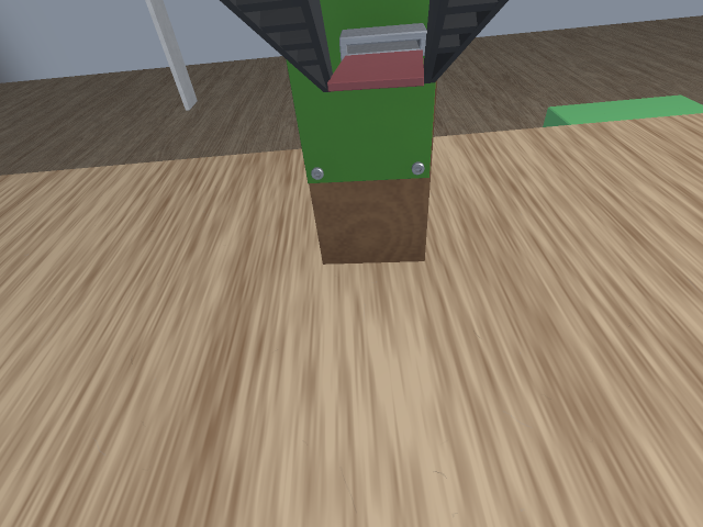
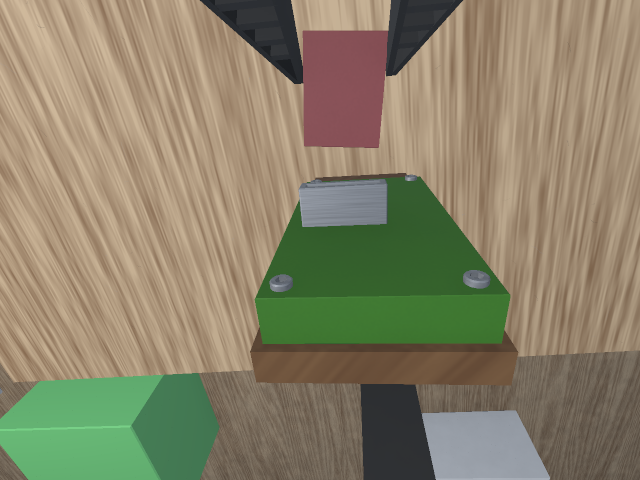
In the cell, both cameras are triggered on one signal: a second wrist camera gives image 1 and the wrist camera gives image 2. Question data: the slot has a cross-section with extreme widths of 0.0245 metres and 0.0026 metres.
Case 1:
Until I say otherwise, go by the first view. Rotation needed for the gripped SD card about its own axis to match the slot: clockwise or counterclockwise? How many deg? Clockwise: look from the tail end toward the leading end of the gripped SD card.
1° clockwise

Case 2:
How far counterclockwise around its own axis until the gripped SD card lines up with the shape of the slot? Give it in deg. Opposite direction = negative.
-1

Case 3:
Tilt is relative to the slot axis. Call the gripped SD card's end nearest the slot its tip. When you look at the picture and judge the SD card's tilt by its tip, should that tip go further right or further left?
The tip should go further left.

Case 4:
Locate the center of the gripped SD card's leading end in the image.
[383, 56]

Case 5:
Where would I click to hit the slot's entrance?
[383, 47]

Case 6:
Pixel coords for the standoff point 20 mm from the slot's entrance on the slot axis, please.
[384, 62]

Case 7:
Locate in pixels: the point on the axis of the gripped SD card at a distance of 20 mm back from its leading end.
[378, 72]

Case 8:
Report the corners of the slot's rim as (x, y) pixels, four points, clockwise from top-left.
[346, 45], [420, 39], [419, 48], [347, 54]

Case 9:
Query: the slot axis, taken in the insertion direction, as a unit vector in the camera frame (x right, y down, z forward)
[0.04, -0.67, 0.74]

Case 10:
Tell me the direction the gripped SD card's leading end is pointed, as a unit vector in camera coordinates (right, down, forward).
[0.13, -0.64, 0.76]

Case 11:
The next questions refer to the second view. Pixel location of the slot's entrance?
[342, 183]

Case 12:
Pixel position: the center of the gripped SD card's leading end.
[341, 146]

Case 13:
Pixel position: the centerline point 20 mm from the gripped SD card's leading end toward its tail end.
[343, 78]

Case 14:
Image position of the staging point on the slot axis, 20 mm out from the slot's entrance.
[339, 121]

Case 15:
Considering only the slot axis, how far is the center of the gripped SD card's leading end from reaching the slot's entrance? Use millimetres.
12.2 mm

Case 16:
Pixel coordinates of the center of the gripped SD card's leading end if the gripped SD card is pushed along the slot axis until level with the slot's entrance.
[342, 183]

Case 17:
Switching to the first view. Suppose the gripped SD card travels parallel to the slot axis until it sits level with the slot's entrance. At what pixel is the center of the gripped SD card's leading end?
[382, 47]
